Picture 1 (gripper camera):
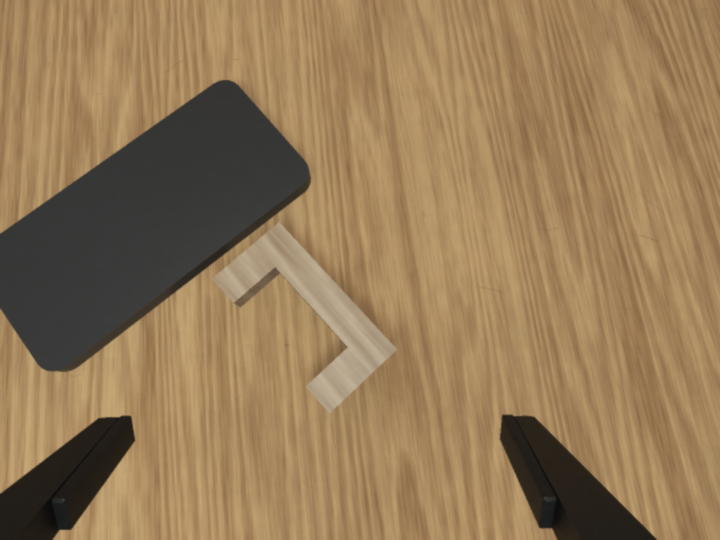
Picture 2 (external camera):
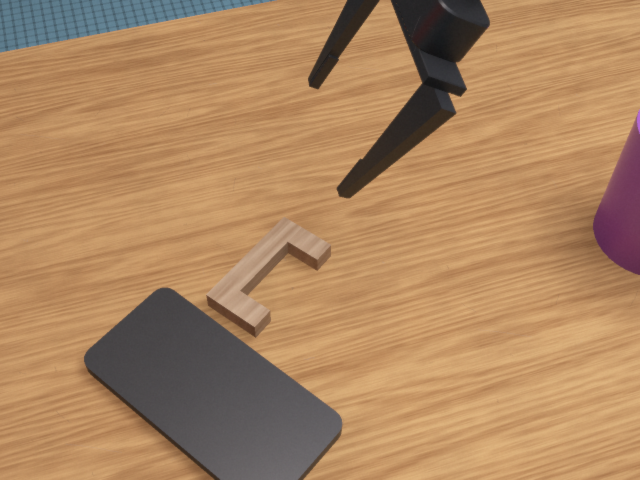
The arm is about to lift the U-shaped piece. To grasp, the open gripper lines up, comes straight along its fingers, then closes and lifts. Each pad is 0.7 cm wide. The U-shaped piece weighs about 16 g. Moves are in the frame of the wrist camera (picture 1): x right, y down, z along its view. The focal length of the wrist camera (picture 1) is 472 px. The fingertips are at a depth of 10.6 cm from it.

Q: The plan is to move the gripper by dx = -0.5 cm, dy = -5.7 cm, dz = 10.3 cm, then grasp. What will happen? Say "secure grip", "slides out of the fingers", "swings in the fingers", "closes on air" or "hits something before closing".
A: closes on air

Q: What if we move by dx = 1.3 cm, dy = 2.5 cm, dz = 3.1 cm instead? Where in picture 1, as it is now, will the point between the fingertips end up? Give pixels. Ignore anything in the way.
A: (371, 478)

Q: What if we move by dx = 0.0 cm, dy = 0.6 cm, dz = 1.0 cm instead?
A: (320, 439)

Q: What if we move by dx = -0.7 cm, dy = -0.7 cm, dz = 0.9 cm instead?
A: (290, 387)

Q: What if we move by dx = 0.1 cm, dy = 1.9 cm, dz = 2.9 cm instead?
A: (330, 460)

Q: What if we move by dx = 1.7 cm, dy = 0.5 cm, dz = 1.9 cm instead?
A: (388, 421)

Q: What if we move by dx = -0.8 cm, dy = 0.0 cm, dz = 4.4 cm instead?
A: (303, 379)

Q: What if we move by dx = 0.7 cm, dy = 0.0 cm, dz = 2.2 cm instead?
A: (351, 399)

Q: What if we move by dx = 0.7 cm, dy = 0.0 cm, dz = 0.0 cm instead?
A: (349, 426)
